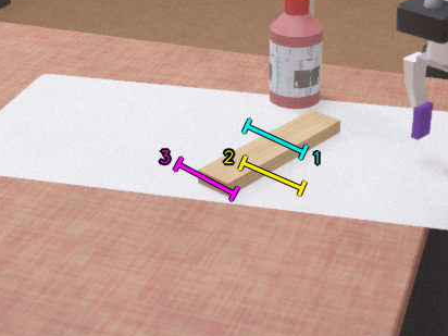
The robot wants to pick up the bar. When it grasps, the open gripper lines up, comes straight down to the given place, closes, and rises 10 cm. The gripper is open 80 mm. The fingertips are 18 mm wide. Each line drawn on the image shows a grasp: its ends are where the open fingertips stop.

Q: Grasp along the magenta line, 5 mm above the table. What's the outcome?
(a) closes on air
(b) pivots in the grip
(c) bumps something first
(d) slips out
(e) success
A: e
